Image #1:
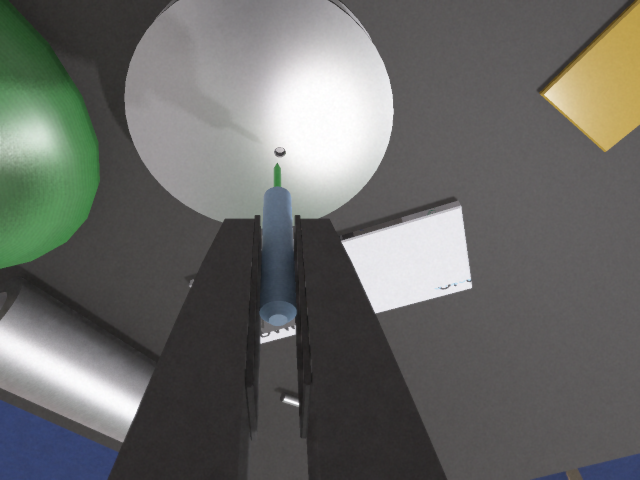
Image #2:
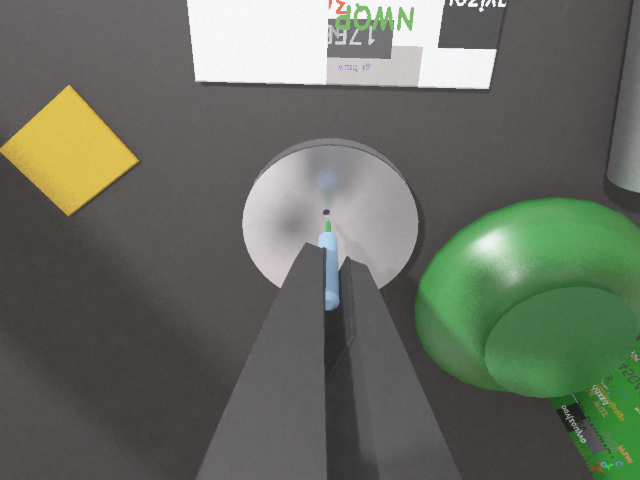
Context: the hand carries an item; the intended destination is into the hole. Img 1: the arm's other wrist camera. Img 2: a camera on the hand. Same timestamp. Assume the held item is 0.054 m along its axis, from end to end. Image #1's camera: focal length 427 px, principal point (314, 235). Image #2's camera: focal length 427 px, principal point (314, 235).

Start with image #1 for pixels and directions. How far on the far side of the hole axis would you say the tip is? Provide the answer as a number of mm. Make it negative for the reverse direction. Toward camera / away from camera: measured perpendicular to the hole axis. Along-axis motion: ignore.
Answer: 0.0

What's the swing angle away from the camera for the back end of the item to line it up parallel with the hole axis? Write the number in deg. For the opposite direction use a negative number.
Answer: 0

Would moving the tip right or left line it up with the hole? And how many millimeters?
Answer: 0.8 mm right
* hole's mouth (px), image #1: (280, 152)
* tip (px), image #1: (277, 163)
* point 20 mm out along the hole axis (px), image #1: (280, 192)
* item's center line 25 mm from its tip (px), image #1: (277, 219)
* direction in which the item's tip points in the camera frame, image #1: [-0.07, -0.66, 0.75]
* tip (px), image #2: (328, 220)
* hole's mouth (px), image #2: (326, 212)
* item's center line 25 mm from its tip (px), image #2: (327, 252)
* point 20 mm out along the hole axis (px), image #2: (326, 236)
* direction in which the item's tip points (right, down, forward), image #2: [0.03, -0.47, 0.88]
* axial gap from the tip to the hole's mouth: 6.0 mm
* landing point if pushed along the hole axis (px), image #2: (328, 213)
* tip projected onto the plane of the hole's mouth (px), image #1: (277, 152)

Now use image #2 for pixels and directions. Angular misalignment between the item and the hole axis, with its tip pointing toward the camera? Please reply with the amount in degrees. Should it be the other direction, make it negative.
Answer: 0
